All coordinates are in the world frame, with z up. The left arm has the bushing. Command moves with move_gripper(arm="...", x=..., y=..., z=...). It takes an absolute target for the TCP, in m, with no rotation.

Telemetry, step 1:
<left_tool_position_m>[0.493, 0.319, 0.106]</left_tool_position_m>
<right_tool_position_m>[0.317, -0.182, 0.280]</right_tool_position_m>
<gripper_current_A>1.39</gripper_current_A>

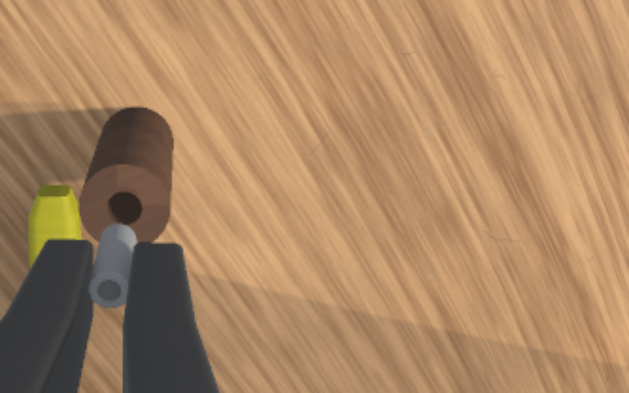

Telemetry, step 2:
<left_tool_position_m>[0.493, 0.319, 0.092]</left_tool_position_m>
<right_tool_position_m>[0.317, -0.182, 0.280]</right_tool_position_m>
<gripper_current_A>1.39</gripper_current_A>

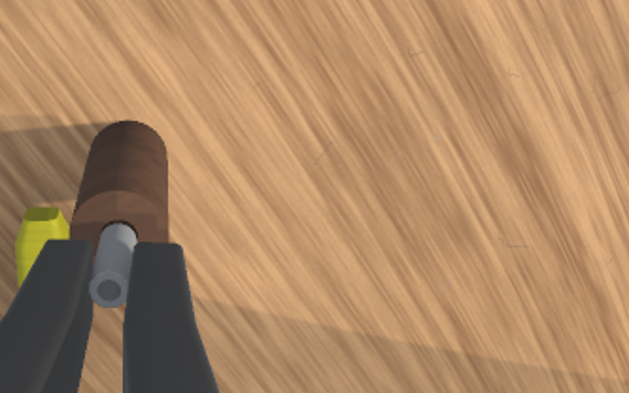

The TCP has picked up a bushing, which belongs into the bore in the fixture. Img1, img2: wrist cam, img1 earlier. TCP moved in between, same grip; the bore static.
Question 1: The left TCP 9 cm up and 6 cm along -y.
move_gripper(arm="left", x=0.493, y=0.259, z=0.182)
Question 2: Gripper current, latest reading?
1.39 A
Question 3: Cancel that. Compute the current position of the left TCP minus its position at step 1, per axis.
[0.000, 0.000, -0.014]
